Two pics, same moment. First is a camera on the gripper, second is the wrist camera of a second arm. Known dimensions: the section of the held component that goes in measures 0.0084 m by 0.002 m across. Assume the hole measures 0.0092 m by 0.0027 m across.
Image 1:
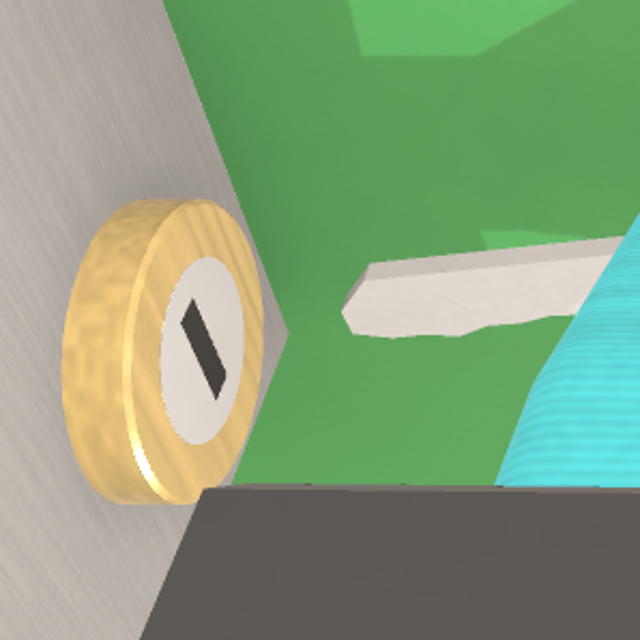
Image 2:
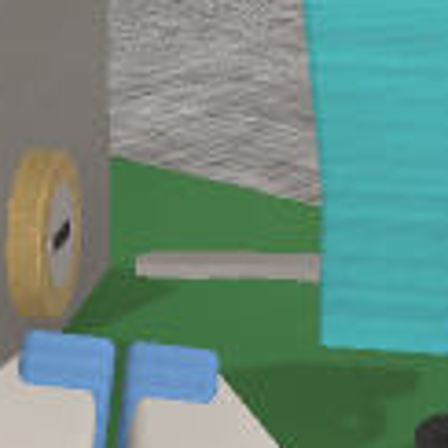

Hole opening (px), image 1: (204, 350)
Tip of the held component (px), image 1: (350, 313)
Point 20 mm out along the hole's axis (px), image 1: (461, 352)
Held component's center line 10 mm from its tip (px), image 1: (471, 301)
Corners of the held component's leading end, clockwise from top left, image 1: (347, 293), (359, 316), (352, 333), (340, 311)
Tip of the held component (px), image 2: (135, 265)
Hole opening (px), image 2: (61, 235)
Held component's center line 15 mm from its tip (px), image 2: (244, 267)
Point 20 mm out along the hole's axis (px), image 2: (203, 244)
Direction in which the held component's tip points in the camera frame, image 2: [-1.00, -0.02, 0.06]
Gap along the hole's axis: 10.4 mm
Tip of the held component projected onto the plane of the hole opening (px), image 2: (62, 260)
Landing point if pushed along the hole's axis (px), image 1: (219, 312)
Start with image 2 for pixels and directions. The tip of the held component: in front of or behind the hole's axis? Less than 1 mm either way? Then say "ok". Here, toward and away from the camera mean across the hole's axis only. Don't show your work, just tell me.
Behind
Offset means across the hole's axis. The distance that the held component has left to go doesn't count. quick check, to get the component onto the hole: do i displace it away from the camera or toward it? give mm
toward the camera, 1.3 mm
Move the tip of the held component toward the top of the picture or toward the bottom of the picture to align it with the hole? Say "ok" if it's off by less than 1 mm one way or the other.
Up
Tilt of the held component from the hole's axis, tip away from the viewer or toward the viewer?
Toward
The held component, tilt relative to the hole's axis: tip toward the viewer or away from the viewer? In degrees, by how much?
8° toward
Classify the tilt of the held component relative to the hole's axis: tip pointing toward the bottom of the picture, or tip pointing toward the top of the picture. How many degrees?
2° down
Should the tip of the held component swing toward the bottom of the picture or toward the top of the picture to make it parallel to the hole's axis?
Up
